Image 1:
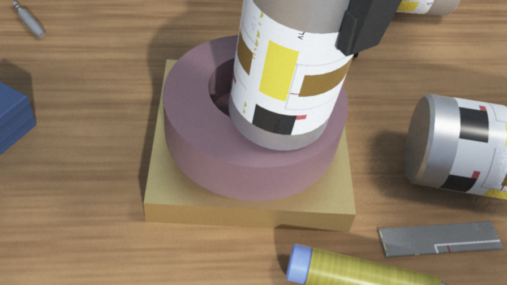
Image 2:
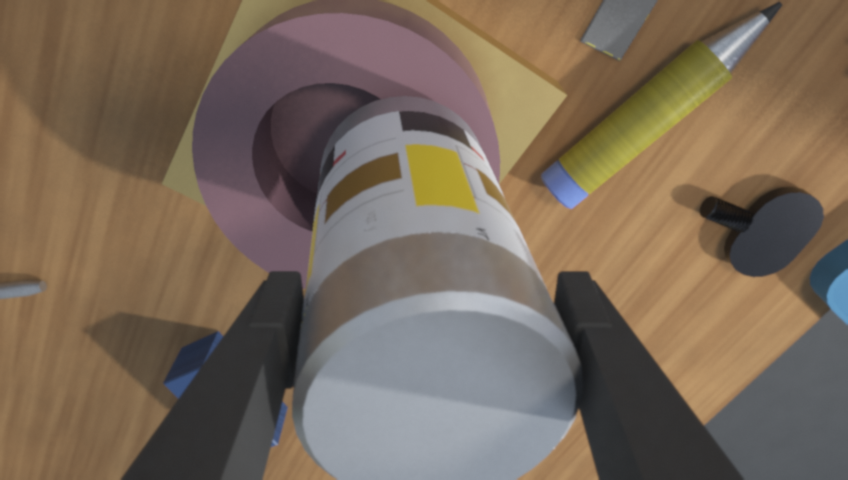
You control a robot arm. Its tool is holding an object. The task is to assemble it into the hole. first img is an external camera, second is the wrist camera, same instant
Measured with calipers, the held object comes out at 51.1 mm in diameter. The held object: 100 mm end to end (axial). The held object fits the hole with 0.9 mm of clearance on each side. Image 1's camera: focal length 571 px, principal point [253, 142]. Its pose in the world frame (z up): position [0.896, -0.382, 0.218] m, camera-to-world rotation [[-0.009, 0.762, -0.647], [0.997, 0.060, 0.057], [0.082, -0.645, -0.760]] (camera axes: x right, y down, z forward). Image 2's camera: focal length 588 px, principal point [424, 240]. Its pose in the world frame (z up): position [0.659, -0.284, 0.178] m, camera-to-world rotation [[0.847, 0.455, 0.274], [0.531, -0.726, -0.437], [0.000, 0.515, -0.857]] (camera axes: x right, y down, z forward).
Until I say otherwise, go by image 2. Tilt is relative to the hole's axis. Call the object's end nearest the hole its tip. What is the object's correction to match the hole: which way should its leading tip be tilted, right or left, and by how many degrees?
Right, 6 degrees
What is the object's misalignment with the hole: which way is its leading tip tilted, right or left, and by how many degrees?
Left, 6 degrees
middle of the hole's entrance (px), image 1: [257, 88]
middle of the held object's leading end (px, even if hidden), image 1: [277, 111]
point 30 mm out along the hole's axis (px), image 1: [263, 44]
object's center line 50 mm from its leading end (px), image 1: [296, 41]
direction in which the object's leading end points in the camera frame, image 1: [-0.13, 0.57, 0.81]
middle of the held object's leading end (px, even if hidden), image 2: [402, 173]
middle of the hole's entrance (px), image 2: [335, 165]
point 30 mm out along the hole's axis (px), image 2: [321, 209]
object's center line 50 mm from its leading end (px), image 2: [416, 260]
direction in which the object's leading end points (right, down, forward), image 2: [-0.10, -0.52, 0.85]
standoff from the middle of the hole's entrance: 2.9 mm
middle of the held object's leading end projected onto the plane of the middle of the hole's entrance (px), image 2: [403, 169]
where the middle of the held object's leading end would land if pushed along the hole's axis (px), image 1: [277, 115]
